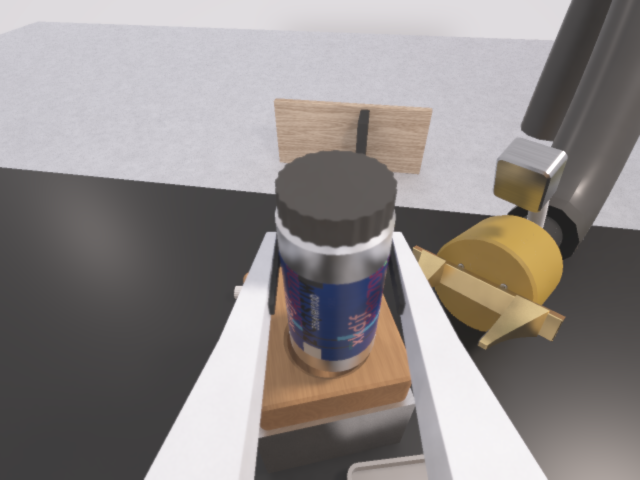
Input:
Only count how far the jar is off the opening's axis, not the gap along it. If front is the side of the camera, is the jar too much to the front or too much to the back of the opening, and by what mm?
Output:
Too much to the front, 4.6 mm.
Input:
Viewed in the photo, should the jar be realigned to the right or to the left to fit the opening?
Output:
Left
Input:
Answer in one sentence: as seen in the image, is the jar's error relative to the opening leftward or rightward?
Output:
Its error is rightward.
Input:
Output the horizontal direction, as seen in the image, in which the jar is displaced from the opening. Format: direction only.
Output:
right
